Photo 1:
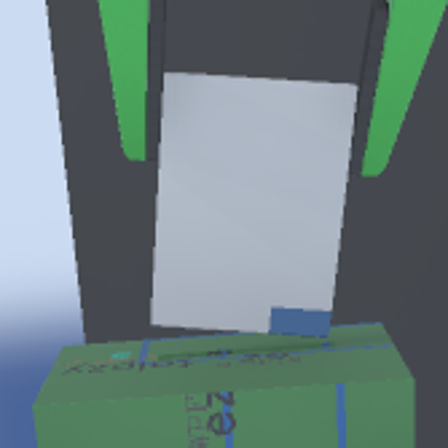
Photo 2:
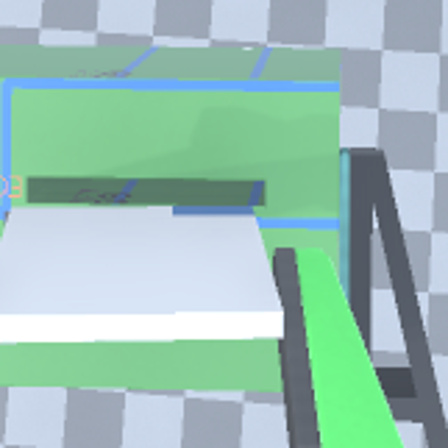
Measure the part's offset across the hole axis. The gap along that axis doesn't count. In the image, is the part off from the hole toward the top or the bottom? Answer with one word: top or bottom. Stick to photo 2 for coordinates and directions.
bottom
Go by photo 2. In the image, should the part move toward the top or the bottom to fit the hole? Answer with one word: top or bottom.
top
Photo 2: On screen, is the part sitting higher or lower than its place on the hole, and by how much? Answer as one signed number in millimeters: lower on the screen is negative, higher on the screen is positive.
-2 mm
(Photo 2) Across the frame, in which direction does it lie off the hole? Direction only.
left
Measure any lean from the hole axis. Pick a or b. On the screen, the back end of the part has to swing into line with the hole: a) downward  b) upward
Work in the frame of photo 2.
b
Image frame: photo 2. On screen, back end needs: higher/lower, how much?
Higher, 2.8°
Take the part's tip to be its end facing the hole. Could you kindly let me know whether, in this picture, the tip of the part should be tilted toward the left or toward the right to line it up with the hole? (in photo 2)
The tip should be tilted toward the right.
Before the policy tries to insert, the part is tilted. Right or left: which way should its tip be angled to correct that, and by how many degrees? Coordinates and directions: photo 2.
Right, 8.2 degrees
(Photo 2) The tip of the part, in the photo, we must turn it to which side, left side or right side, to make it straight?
right
